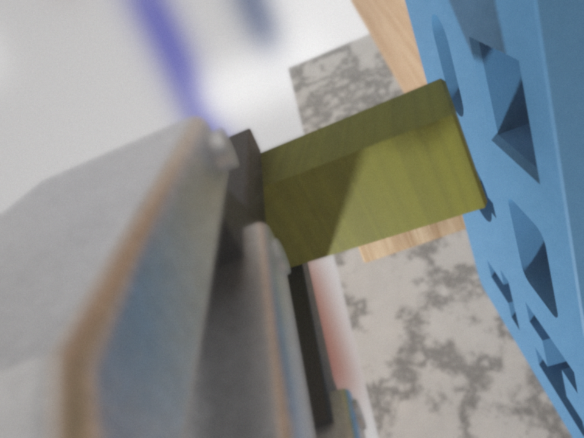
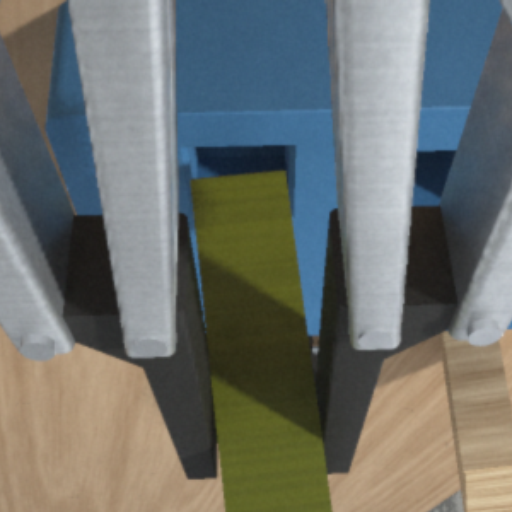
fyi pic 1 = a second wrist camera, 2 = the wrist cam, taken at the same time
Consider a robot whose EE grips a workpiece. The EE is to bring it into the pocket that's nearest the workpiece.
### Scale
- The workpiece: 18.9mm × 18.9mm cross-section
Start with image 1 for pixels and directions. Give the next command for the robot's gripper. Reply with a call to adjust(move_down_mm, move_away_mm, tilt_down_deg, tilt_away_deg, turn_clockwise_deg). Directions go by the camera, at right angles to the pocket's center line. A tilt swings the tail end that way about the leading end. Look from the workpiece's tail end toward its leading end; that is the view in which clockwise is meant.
adjust(-3.3, 7.6, 0, -12, 0)
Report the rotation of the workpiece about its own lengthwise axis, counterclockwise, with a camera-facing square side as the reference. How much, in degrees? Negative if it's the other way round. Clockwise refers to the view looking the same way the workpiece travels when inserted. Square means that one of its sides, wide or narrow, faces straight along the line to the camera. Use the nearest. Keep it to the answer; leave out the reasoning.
-26
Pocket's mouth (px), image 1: [502, 106]
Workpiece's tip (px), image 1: [465, 139]
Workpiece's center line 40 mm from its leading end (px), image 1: [277, 207]
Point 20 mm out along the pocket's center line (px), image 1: [404, 143]
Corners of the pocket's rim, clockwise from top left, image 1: [472, 43], [516, 65], [535, 175], [492, 136]
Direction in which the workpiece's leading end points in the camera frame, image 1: [0.88, -0.31, -0.36]
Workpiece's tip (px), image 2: [239, 196]
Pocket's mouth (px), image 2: [240, 185]
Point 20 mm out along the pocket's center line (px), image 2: [242, 259]
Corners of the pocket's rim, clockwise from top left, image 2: [187, 151], [289, 149], [288, 215], [197, 217]
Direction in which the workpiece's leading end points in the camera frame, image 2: [-0.13, -0.97, 0.22]
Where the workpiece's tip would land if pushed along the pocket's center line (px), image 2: [238, 159]
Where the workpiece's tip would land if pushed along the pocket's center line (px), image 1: [520, 118]
